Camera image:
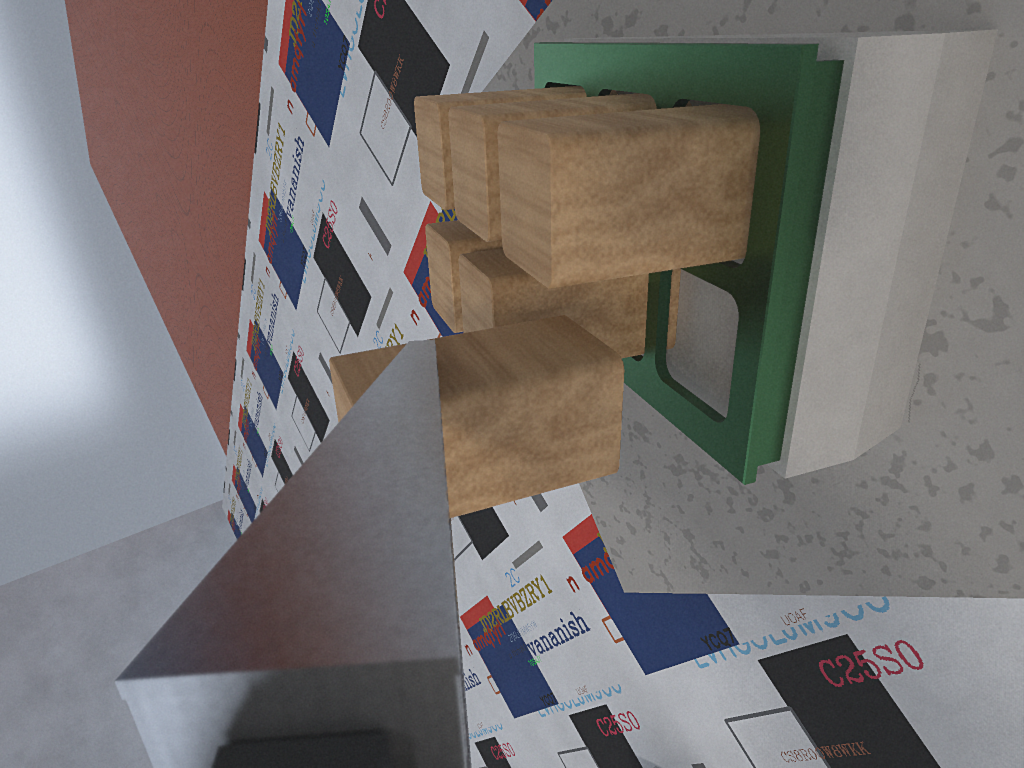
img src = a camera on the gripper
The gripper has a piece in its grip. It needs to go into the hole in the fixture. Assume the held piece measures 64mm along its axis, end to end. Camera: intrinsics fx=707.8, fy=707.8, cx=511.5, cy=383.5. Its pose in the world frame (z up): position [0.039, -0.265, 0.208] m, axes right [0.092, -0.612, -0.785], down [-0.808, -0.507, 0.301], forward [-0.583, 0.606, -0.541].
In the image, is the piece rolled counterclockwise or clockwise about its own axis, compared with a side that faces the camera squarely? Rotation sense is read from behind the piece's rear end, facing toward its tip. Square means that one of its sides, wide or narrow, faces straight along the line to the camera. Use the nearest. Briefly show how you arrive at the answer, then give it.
Across its tip, its midline runs from [587, 446] to [591, 332]
Square to the camera, that would run from [603, 454] to [575, 329]
So it's rolled about 31° clockwise
Final answer: Clockwise
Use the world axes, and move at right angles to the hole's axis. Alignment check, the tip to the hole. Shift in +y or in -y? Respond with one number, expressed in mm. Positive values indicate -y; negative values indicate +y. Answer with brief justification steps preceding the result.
Move down in the image ≈ -8.1 mm, along [-0.77, -0.62, 0.15]
Move away from the camera ≈ 3.9 mm, along [-0.64, 0.72, -0.27]
y: -8.1 × -0.62 + 3.9 × 0.72 = 7.8 mm
Final answer: -7.8
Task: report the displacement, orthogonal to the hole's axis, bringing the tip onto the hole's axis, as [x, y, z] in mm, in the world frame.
[3.7, 7.9, -2.3]
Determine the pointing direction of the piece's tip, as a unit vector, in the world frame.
[0.05, -0.26, -0.96]
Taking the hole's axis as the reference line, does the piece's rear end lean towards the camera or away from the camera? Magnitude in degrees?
Towards, 2 degrees
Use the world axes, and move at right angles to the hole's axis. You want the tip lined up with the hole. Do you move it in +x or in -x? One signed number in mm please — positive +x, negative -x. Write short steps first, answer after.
Move down in the image ≈ -8.1 mm, along [-0.77, -0.62, 0.15]
Move away from the camera ≈ 3.9 mm, along [-0.64, 0.72, -0.27]
x: -8.1 × -0.77 + 3.9 × -0.64 = 3.7 mm
Final answer: +3.7
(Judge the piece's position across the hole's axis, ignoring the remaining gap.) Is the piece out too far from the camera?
No
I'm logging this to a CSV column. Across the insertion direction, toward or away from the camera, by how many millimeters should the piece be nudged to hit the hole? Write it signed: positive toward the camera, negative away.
-3.9
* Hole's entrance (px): [692, 341]
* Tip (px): [589, 391]
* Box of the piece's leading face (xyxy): [560, 310, 625, 478]
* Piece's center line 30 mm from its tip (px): [484, 415]
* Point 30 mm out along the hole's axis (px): [598, 359]
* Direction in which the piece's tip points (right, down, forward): [0.92, -0.20, 0.34]
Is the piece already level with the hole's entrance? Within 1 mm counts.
No
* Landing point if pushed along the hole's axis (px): [705, 367]
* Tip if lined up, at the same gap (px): [577, 363]
